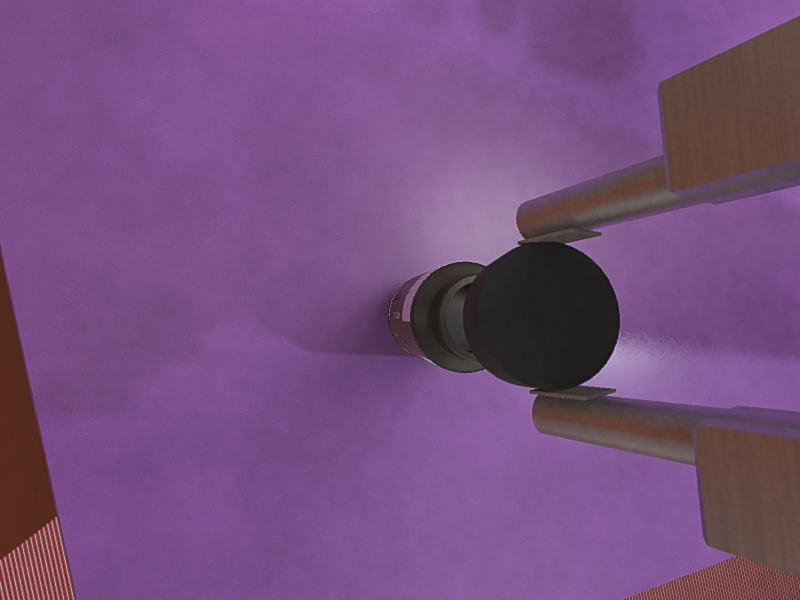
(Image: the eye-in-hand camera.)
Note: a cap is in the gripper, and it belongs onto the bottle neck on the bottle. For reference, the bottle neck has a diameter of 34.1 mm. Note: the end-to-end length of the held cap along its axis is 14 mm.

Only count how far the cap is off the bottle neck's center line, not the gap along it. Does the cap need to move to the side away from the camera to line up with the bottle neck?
Yes
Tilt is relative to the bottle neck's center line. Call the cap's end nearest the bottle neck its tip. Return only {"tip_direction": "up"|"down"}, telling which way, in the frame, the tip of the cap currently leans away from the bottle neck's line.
{"tip_direction": "down"}
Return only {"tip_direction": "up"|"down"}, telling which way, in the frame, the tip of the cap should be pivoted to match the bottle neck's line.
{"tip_direction": "up"}
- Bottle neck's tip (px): [481, 317]
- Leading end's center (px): [527, 318]
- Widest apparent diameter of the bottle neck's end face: 85 px
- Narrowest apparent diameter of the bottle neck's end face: 80 px
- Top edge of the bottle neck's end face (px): [482, 275]
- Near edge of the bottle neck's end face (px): [439, 316]
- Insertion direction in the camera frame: [-0.18, 0.03, 0.98]
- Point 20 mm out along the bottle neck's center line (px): [503, 318]
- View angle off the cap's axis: 25°
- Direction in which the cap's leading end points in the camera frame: [-0.14, 0.14, 0.98]
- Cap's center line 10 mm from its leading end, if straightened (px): [545, 319]
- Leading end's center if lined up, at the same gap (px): [531, 319]
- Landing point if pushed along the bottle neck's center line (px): [477, 317]
